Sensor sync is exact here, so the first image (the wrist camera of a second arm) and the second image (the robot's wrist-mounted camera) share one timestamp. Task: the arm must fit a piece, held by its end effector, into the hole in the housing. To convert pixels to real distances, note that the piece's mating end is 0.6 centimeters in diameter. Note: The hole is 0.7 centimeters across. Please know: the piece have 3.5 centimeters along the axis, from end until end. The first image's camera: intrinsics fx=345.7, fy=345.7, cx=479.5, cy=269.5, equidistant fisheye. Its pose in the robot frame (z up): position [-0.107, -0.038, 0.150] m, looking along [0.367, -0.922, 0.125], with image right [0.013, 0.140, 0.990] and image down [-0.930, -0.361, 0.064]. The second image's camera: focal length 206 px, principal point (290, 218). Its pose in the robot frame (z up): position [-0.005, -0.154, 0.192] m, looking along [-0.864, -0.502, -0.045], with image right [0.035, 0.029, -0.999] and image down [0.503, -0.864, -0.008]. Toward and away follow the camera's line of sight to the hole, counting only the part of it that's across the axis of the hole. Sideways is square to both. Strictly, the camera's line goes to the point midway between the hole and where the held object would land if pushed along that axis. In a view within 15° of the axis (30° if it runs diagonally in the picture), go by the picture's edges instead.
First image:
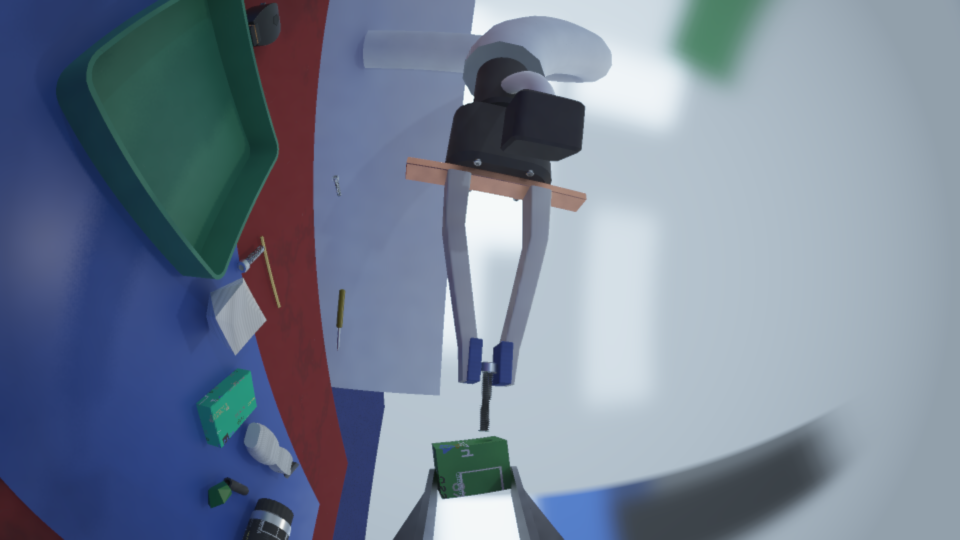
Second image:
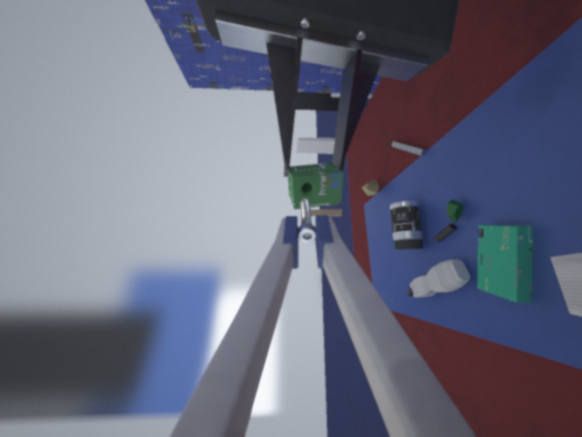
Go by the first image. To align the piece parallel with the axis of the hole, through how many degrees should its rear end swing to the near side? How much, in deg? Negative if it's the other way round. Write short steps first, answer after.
If it were straight, the piece would be seen about 84° from end-on
It's seen about 88° from end-on
Its rear end leans 88 - 84 = 4° to the far side, so its leading end points to the near side
So: 4

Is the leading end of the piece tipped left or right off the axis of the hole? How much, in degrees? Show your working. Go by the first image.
Leading end at (483, 431)
30 mm back along its center line: (487, 372)
If it were straight, that would be at (476, 372)
The difference has a component of 10.8 px right
At about 2.0 px/mm, that's 10.8 / 2.0 = 5.4 mm
Its rear end leans asin(5.4 / 30) = 10° that way, so its leading end points left
So: 10° left

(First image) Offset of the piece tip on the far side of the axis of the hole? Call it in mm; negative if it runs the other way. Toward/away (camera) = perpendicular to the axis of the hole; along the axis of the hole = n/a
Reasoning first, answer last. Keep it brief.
The first image: leading end at (483, 431), hole at (482, 441)
The second image: leading end at (305, 202), hole at (308, 189)
Let g be the gap along the axis, d the offset away from the first image's camera, and s the offset to the right in the first image
s ≈ 1.1 mm
In the first image it looks 4.8 mm out along the axis: 0.99 g + 0.14 d = 4.8
In the second image it looks -6.0 mm across the axis (right is positive): -0.65 d - 0.76 s = -6.0
Solving: g = 3.7 mm, d = 7.9 mm
So: 7.9

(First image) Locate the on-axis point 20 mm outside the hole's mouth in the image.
(477, 400)

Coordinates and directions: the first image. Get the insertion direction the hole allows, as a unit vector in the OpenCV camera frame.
[0.11, 0.93, -0.35]

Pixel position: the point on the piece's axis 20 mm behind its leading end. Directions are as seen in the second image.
(306, 219)

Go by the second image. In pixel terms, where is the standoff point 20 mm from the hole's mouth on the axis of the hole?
(316, 202)

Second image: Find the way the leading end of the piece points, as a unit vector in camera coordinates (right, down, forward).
[0.03, -0.54, 0.84]

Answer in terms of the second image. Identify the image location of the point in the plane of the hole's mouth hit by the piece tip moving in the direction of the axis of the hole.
(304, 200)

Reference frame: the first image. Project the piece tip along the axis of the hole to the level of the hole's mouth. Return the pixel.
(484, 438)

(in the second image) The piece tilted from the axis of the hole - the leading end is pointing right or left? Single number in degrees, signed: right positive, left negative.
11
